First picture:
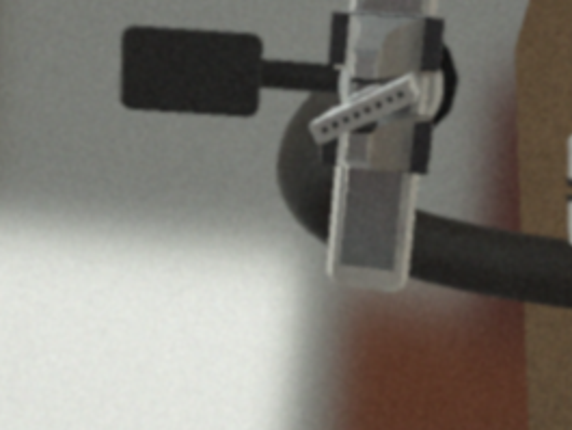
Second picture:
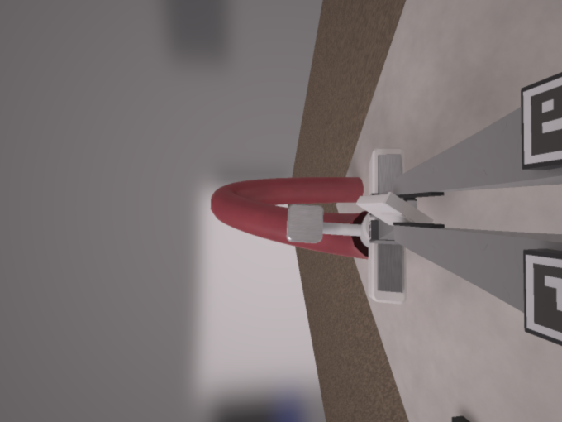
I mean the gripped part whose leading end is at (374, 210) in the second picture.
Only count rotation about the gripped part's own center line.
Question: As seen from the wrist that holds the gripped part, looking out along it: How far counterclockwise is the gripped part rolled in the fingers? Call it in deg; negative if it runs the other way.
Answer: -30

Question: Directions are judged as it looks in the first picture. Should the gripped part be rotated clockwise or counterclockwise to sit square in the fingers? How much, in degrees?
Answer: 30° clockwise

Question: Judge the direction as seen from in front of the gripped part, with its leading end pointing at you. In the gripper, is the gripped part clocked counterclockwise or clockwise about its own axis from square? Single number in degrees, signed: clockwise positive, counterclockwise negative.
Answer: -30
